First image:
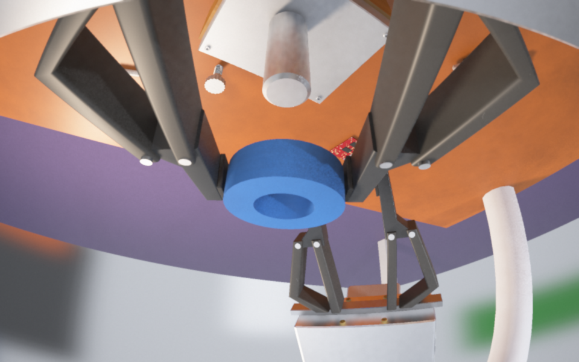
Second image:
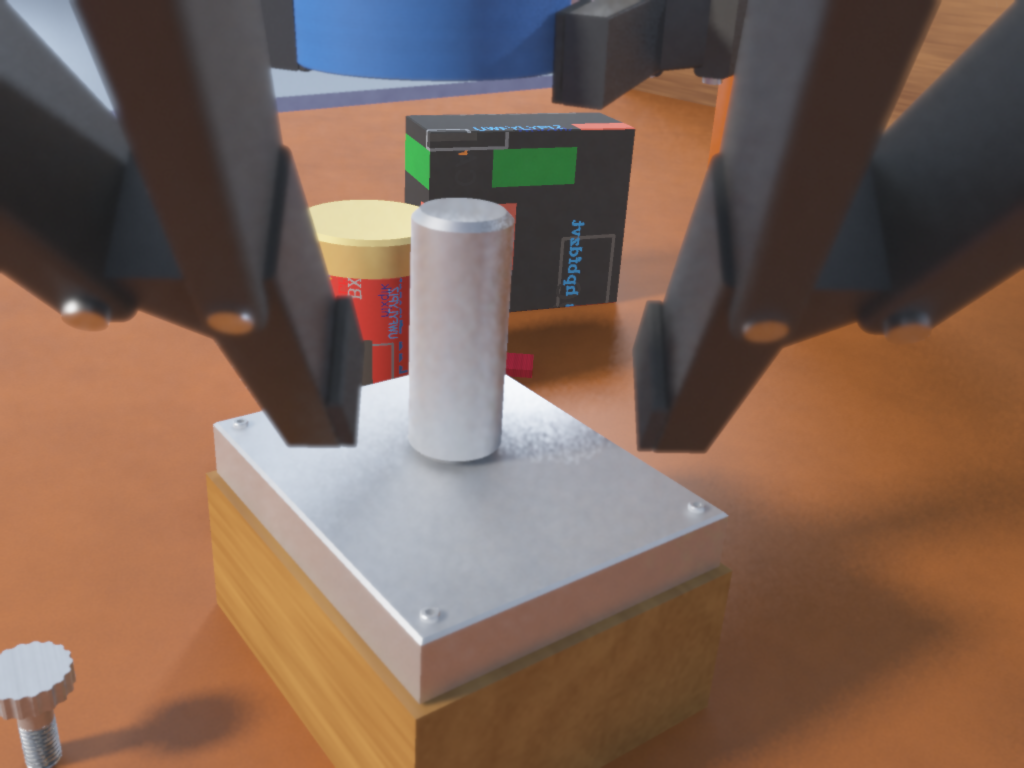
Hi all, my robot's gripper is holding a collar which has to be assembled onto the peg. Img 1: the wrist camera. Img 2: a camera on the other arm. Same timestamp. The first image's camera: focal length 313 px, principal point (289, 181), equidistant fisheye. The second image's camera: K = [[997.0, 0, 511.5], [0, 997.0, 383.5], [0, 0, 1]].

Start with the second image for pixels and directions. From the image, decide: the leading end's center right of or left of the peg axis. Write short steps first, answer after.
Leading end at (434, 62), peg at (463, 209)
Gap along the axis ≈ 35.2 mm
Pushed straight on, it lands at (430, 228)
Its miss has a component of 32.3 px left
Scale that way ≈ 4.4 px/mm
Offset = 32.3 / 4.4 = 7.3 mm
=> Left

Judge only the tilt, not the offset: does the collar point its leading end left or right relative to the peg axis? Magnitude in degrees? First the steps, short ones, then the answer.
Leading end at (434, 62)
10 mm back along its center line: (433, 10)
If it were straight, that would be at (435, 10)
The difference has a component of 1.7 px left
At about 5.01 px/mm, that's 1.7 / 5.01 = 0.3 mm
Its rear end leans asin(0.3 / 10) = 2° that way, so its leading end points right
=> 2 degrees right

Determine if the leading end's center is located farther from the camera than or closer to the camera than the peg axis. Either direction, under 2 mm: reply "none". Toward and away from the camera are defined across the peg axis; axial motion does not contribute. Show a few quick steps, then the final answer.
The second image: leading end at (434, 62), peg at (463, 209)
The first image: leading end at (285, 173), peg at (286, 93)
Let g be the gap along the axis, d the offset away from the second image's camera, and s the offset to the right in the second image
s ≈ -7.3 mm
In the second image it looks 29.4 mm out along the axis: 0.96 g + 0.27 d = 29.4
In the first image it looks 37.6 mm out along the axis: 0.7 g - 0.65 d - 0.3 s = 37.6
Solving: g = 35.3 mm, d = -16.5 mm
=> Closer

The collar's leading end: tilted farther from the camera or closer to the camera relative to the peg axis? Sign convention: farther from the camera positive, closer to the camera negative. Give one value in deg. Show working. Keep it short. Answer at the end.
If it were straight, the collar would be seen about 82° from end-on
It's seen about 83° from end-on
Its rear end leans 83 - 82 = 1° farther from the camera, so its leading end points closer to the camera
=> -1
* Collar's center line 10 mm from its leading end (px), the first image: (284, 191)
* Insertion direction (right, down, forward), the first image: [0.01, -0.87, 0.49]
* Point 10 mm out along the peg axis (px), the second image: (464, 167)
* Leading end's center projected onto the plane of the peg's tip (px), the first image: (286, 117)

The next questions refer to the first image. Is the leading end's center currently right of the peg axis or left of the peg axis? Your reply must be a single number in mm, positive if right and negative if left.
+0.2
